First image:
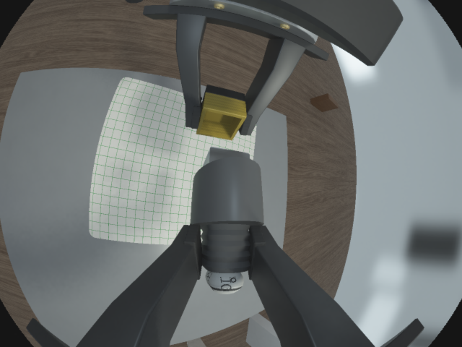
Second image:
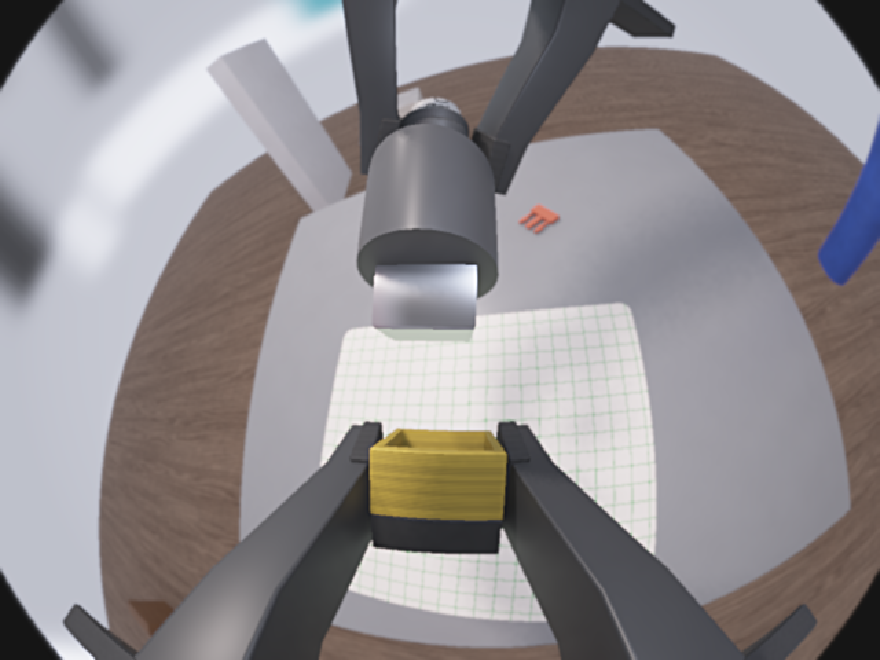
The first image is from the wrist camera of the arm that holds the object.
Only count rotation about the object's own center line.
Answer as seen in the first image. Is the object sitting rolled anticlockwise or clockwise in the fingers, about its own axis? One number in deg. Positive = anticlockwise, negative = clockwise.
-16.6

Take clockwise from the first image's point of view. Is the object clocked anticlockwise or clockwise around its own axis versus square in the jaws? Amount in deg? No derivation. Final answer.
Clockwise, 16.6°
